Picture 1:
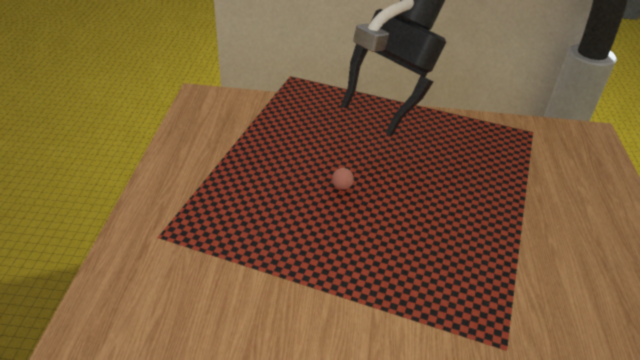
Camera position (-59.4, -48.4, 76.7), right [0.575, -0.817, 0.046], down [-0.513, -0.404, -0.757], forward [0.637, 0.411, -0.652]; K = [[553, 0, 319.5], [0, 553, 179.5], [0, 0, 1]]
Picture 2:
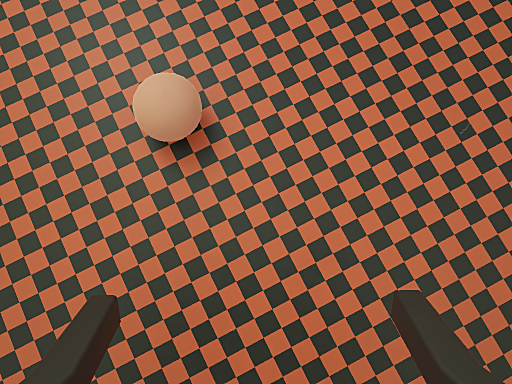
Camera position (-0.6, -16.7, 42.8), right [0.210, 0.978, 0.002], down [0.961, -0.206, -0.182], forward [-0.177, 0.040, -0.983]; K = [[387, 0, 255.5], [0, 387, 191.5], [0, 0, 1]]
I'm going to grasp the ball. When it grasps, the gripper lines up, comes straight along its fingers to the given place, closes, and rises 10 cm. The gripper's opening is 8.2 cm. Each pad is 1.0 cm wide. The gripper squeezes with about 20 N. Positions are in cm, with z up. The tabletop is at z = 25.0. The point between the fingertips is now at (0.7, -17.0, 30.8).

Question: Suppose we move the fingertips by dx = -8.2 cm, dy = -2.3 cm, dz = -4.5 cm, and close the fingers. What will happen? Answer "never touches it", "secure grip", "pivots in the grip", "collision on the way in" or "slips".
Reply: secure grip

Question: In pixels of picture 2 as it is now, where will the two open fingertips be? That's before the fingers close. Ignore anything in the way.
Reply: (76, 122) and (259, 120)

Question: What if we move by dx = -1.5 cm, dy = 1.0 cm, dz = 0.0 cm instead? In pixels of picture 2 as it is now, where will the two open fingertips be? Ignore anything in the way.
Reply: (143, 252) and (409, 248)

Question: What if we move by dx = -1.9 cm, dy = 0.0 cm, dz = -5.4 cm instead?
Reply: (154, 251) and (338, 248)

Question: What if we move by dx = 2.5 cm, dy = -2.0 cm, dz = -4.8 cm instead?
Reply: (120, 368) and (321, 365)
